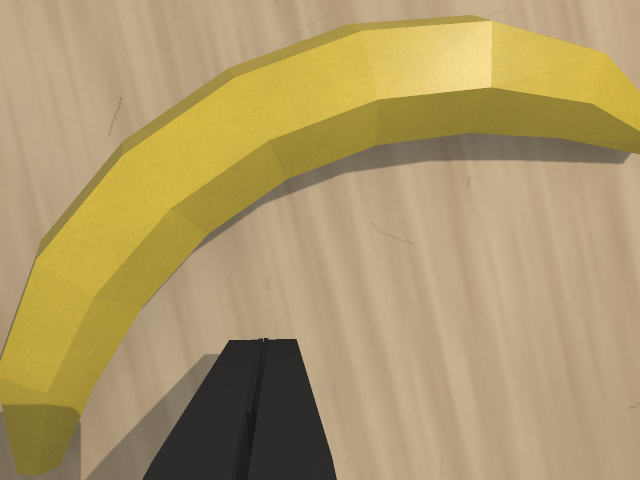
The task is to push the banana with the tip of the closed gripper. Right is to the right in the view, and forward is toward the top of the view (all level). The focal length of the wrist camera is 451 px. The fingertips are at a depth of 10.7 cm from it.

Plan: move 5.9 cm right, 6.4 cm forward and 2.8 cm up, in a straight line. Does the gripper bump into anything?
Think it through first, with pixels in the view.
Path of the gripper's tip: (264, 360) to (583, 45)
Height above the table: 1.3 cm to 4.1 cm
Nothing is in the way.
Answer: No.

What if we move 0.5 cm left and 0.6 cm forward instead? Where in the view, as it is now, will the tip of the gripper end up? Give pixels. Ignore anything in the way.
(244, 333)

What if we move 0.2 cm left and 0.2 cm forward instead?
(257, 353)
